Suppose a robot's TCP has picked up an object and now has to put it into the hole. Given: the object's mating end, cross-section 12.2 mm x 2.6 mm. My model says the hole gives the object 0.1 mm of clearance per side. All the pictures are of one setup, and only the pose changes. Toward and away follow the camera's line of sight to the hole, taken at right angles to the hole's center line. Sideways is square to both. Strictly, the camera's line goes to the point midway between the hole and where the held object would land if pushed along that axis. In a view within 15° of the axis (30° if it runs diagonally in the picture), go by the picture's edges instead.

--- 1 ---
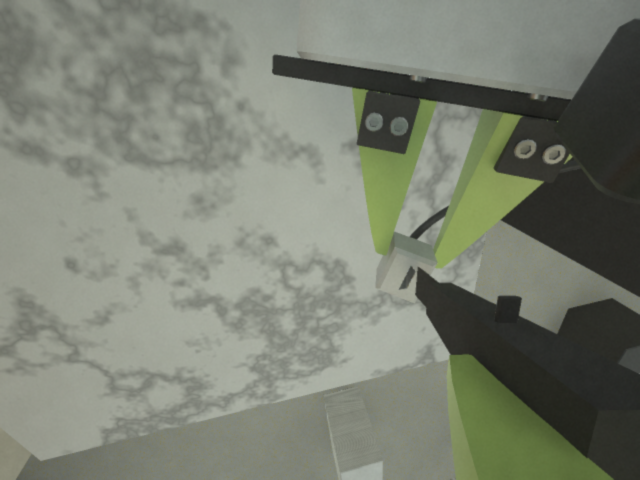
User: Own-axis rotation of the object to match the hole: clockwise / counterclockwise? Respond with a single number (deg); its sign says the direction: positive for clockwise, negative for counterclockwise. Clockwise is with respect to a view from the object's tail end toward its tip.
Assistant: +17.5

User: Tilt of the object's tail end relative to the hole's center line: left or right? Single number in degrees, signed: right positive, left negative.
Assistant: +16.3

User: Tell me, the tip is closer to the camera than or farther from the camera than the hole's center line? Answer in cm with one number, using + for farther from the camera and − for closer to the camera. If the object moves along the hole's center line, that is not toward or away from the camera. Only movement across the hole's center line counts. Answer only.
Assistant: -0.19

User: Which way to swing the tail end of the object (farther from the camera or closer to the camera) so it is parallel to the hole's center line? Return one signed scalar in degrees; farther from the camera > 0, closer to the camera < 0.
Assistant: +6.4

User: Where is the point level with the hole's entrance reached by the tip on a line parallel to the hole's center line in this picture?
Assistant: (418, 273)

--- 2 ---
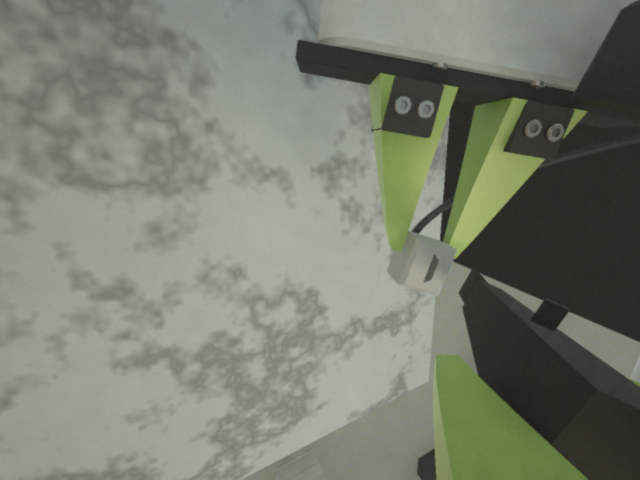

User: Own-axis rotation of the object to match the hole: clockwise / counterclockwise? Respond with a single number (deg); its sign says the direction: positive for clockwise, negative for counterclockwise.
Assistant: -3.4

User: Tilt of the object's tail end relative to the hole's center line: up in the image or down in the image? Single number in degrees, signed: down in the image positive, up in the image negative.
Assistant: +9.7

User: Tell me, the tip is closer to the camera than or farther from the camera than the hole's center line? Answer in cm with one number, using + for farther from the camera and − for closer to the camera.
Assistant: +1.12

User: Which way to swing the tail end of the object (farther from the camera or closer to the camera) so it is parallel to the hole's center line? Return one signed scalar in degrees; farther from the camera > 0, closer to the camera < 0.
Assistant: +13.4

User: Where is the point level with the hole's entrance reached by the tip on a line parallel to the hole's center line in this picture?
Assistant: (459, 274)

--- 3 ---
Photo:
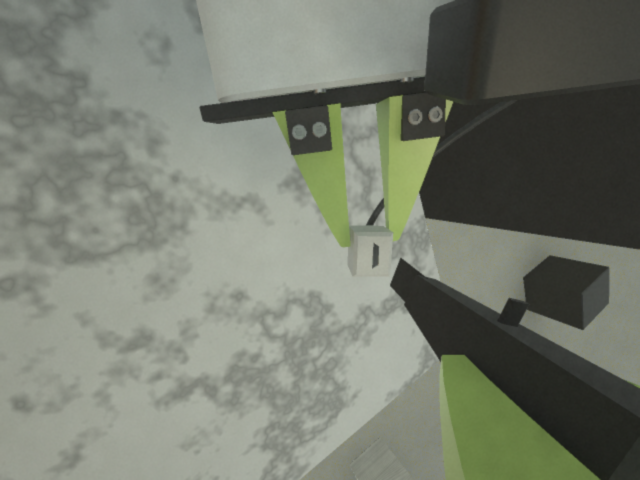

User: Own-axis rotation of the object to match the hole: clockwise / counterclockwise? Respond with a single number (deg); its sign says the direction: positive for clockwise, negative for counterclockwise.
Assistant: -15.8

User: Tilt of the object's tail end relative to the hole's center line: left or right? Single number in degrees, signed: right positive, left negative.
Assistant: +8.0

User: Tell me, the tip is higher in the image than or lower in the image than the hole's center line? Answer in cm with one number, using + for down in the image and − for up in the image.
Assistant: +0.03

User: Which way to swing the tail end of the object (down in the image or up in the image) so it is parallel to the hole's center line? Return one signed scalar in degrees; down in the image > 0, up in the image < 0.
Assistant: -4.6

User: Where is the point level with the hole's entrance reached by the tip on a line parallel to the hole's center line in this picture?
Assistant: (383, 256)

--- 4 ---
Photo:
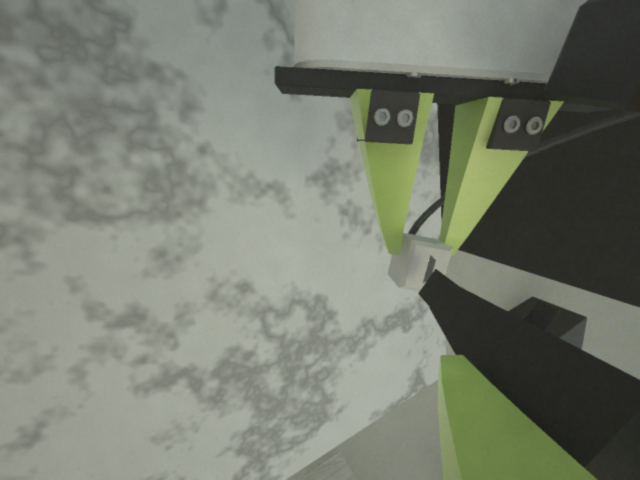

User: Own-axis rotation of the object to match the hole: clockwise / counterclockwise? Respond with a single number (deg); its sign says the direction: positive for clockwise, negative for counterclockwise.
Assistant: -20.1

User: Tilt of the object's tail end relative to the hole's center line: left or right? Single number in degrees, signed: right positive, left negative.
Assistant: -2.4

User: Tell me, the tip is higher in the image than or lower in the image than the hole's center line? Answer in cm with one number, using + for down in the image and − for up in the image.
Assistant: +0.30

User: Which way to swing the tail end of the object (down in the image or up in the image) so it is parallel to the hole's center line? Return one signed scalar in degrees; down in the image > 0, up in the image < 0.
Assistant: +0.4

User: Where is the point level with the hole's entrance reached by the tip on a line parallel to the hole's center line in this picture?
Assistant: (422, 276)

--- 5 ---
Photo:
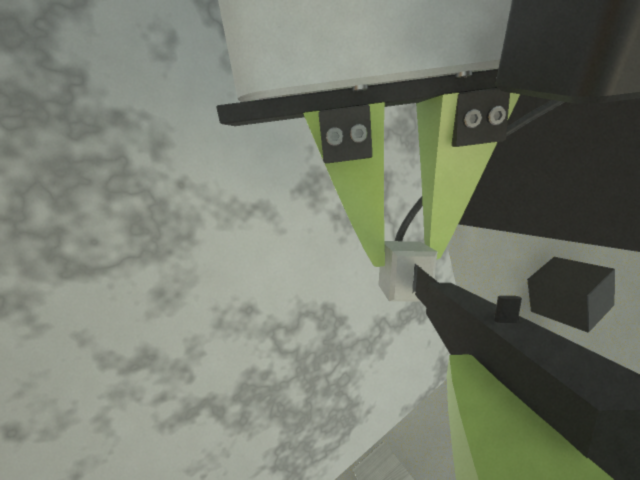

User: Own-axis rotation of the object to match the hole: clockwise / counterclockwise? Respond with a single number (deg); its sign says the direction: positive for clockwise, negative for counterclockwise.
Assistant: 0.0

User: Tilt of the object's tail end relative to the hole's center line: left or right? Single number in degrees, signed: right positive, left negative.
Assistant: 0.0

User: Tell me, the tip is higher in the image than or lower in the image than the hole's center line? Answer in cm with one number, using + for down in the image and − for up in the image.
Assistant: 0.00

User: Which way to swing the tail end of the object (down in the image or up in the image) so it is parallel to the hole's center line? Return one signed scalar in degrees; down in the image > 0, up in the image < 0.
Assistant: 0.0

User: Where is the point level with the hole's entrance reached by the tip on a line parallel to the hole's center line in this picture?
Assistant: (417, 278)

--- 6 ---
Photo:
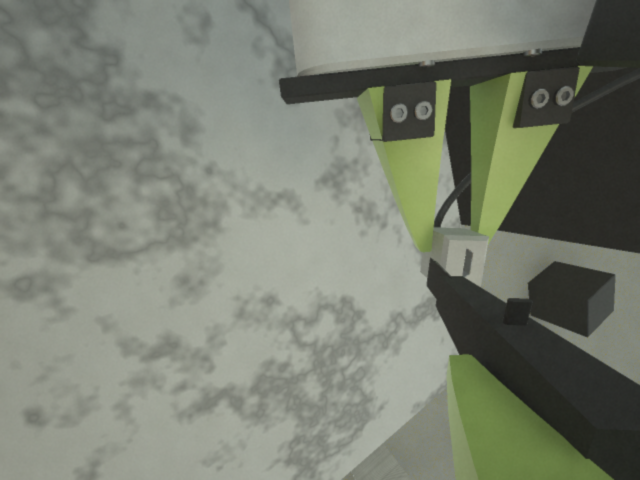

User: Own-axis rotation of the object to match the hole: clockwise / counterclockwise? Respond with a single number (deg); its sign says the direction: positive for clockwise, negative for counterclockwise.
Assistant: +1.4

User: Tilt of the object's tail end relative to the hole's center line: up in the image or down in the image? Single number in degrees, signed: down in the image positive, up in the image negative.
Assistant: +5.7

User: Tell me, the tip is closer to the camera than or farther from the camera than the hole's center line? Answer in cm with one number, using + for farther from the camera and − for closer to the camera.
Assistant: -1.17

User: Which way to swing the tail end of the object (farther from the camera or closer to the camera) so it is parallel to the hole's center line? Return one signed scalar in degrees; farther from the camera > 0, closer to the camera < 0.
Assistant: +0.4

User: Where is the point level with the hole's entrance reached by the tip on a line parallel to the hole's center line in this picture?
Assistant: (429, 269)

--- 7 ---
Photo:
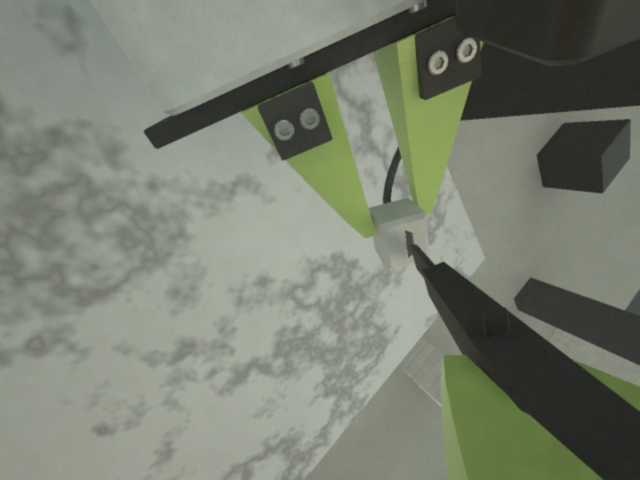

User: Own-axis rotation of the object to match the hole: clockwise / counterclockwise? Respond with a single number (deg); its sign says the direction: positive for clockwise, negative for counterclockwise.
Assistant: +8.3

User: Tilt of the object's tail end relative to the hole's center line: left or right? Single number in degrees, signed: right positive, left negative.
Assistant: 0.0

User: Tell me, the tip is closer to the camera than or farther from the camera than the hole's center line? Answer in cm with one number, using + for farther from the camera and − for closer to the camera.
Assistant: +0.18

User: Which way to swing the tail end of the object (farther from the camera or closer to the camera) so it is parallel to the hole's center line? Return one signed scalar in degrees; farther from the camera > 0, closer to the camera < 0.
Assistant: 0.0

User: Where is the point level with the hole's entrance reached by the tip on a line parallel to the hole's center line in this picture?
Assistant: (410, 248)

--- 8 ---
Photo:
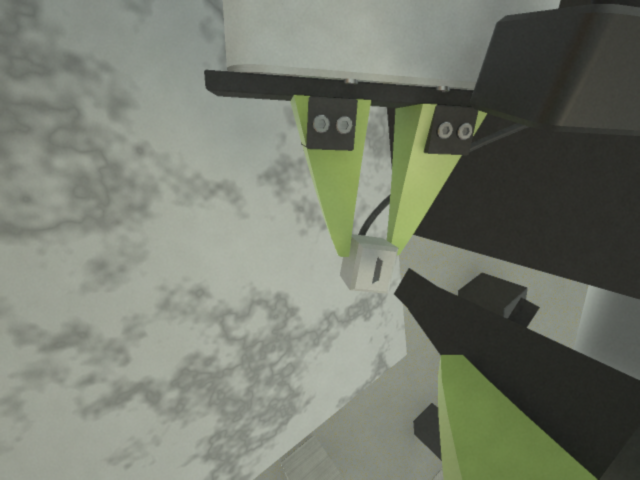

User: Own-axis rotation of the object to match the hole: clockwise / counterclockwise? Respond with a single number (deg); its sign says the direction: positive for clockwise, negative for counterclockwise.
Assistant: -19.2

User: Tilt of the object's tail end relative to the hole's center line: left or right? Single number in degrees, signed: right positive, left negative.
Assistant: -1.4

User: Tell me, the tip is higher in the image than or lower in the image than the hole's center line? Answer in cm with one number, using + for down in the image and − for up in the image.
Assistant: +0.05

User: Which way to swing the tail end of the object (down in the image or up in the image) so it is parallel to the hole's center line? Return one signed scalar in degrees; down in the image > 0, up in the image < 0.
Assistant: +2.1

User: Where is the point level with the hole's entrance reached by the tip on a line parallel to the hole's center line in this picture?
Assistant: (390, 271)
